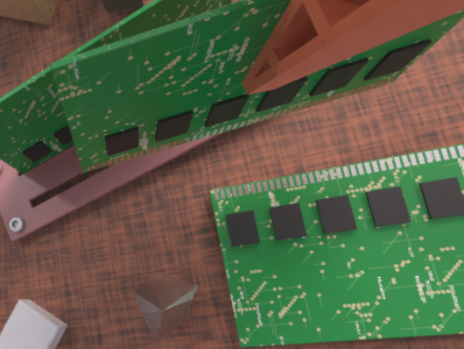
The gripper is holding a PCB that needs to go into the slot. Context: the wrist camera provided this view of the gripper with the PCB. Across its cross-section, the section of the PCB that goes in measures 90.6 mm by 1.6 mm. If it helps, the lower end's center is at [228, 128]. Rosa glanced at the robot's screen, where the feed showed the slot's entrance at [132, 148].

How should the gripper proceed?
Swing the PCB's top 10° to the left and 3° nearer to the camera, pivoting on its lower end. Roll it 10° anticlockwise, as seen from its top. Move the PCB 31.4 mm to the left and 9.6 mm further from the camera. Then guide it straight in.
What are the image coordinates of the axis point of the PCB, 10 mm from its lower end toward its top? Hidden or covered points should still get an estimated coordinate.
[236, 112]
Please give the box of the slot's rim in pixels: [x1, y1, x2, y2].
[30, 81, 251, 207]
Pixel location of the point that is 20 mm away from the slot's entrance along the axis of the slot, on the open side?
[123, 129]
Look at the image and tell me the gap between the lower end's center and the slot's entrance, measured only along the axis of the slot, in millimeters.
24.9 mm
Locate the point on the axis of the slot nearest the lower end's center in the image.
[120, 124]
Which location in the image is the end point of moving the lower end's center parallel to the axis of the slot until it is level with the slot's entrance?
[223, 154]
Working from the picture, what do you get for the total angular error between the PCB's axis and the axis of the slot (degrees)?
10°
